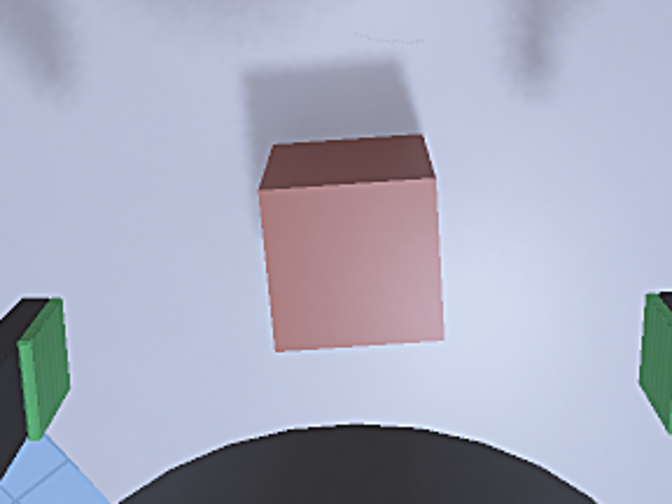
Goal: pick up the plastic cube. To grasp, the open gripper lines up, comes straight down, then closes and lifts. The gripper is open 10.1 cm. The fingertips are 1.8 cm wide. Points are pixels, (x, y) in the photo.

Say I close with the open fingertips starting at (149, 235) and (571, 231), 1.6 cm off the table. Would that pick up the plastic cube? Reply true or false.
true
